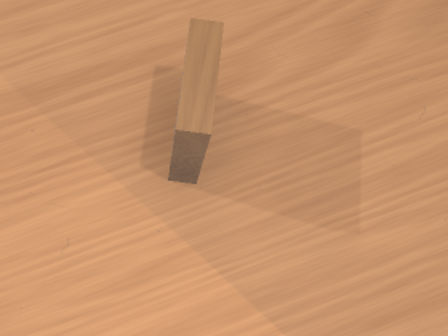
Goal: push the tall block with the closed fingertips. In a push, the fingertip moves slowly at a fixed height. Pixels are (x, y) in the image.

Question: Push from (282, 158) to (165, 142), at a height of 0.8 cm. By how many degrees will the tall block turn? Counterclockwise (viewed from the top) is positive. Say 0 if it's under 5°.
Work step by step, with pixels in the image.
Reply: In the image, it goes mostly left.
The center of mass is at (193, 108). Projected to the push's height, it's at (189, 129).
The push's line passes below the center of mass.
Pushing left, below the center of mass, turns it clockwise.
Answer: -50
